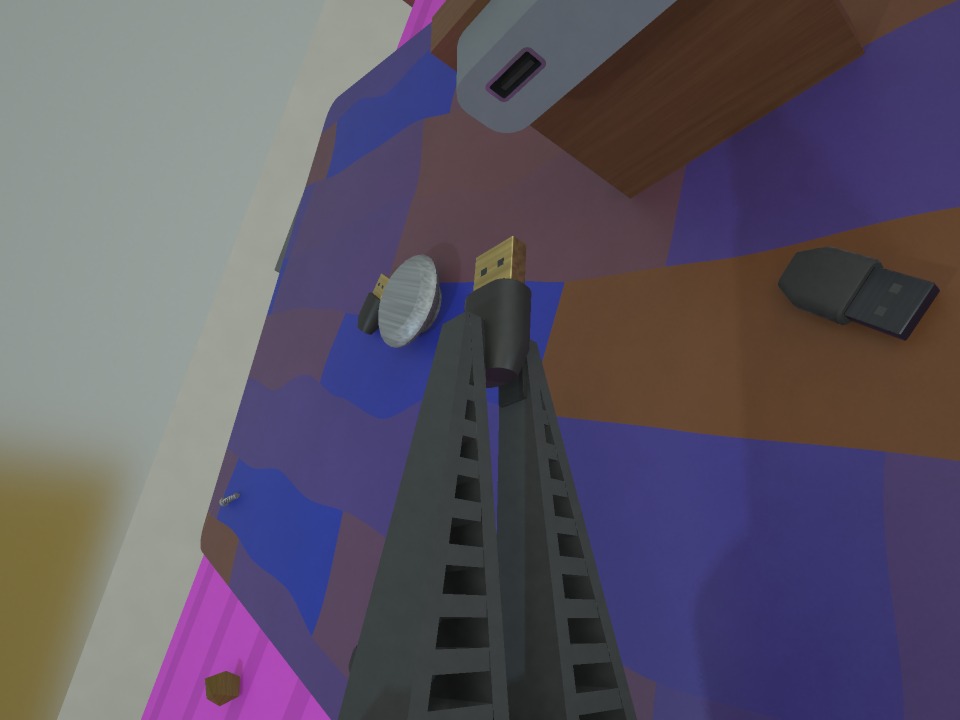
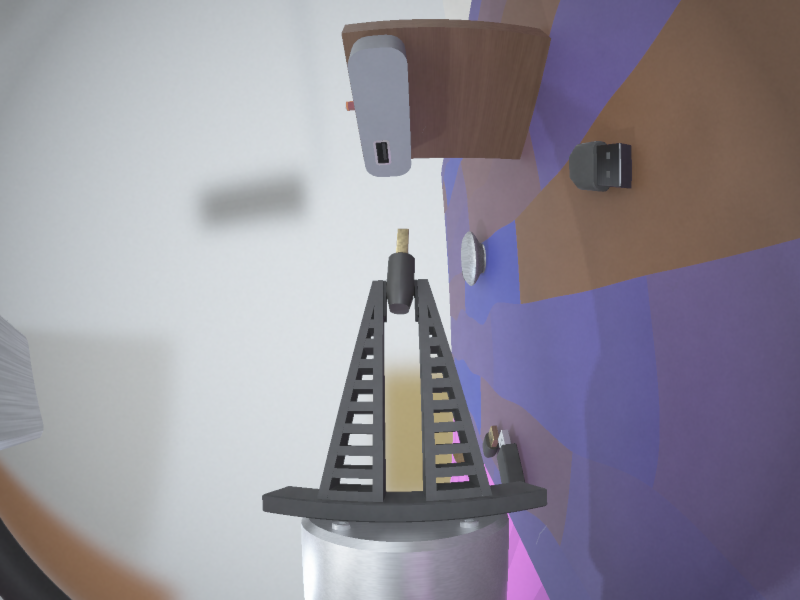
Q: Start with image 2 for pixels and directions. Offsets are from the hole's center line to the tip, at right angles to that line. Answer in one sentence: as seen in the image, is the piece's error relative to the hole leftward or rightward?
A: Its error is rightward.
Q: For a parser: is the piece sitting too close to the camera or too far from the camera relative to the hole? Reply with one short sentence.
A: It is too far from the camera.
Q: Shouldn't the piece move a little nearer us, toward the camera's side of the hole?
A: Yes
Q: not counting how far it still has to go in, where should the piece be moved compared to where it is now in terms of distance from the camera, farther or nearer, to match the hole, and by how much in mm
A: nearer, 13.7 mm
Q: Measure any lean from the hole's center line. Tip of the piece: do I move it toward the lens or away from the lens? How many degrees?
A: Away from the lens, 2°
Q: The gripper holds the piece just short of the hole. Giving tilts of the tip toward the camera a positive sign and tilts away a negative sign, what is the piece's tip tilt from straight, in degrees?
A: +2°
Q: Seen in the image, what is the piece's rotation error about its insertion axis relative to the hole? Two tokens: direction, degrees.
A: clockwise 2
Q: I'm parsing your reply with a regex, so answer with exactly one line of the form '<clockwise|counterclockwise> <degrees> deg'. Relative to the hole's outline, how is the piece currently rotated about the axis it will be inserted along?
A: clockwise 2 deg
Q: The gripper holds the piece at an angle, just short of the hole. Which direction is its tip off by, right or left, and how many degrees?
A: Right, 4 degrees
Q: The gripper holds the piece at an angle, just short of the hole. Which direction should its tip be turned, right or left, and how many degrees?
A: Left, 4 degrees
